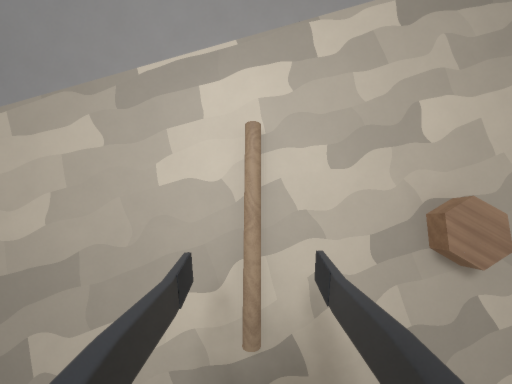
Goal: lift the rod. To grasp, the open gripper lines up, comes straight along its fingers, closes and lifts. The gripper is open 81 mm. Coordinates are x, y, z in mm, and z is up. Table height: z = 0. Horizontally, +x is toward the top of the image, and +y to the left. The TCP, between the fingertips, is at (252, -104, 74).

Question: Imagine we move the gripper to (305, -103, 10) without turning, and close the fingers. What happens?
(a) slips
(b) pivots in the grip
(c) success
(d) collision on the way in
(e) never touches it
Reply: c
